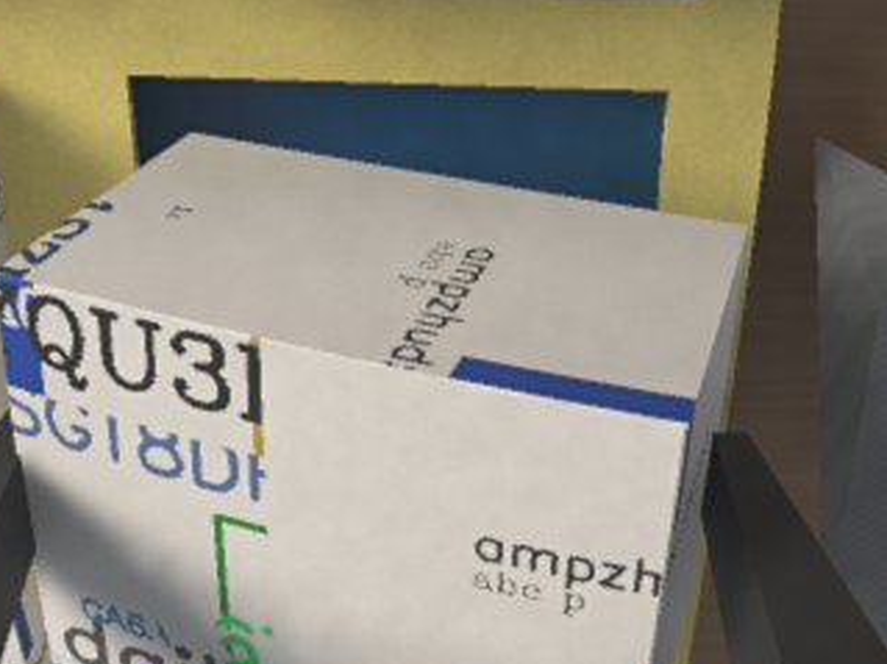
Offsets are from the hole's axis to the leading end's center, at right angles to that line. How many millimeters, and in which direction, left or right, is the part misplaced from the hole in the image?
6.8 mm, right
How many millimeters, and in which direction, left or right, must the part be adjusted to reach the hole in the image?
6.8 mm, left
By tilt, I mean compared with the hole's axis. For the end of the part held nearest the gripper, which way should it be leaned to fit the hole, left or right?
right
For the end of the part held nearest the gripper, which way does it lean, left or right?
left
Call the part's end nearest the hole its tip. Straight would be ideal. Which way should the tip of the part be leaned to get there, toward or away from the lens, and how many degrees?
Toward the lens, 3°
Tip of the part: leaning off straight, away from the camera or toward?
Away
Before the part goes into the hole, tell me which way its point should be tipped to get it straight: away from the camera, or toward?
Toward
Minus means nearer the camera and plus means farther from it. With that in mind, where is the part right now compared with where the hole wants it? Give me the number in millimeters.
+2.1 mm
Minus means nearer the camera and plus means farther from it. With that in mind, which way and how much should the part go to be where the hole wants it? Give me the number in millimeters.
-2.1 mm
